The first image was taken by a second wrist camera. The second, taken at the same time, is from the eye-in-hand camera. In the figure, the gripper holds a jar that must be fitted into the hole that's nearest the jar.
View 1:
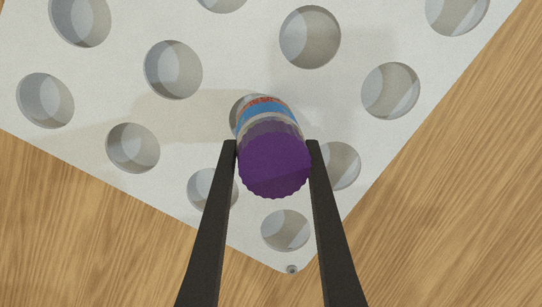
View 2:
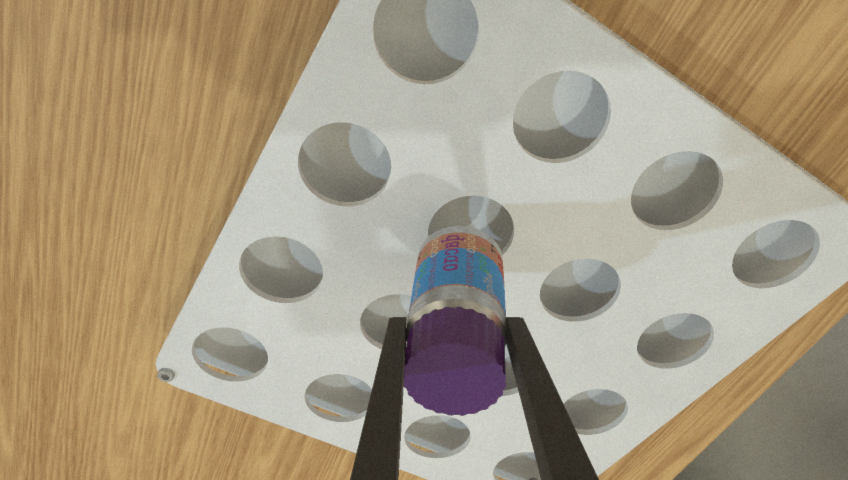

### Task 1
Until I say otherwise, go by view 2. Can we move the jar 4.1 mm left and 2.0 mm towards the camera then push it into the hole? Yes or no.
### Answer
No. That move goes the wrong way. Tilt the jar's tail end 5.3 deg right, pivoting on its leading end. Move the jar 4.1 mm right and 2.0 mm towards the camera. Then slide it straight in.

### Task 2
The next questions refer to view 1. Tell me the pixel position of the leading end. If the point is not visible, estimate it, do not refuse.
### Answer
[264, 121]

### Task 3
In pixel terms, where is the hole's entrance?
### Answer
[257, 121]

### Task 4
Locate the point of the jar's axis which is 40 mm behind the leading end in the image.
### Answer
[272, 157]

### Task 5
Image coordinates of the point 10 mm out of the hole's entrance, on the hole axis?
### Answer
[256, 128]

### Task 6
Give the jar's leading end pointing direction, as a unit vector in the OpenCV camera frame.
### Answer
[-0.08, -0.37, 0.92]

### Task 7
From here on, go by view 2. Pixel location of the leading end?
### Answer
[460, 257]

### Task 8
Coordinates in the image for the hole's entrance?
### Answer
[471, 233]

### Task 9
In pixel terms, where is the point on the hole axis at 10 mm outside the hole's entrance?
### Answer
[473, 252]

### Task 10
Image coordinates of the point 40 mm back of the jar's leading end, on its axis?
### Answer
[455, 356]

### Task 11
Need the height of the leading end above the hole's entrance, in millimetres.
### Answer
9.1 mm

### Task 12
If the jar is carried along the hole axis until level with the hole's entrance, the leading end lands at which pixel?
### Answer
[458, 240]

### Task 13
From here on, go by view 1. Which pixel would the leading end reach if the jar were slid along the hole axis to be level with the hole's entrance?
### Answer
[265, 115]

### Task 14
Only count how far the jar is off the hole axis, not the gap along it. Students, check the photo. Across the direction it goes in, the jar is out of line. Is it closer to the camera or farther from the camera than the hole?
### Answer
Closer

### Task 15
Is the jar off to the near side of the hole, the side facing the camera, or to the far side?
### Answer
near
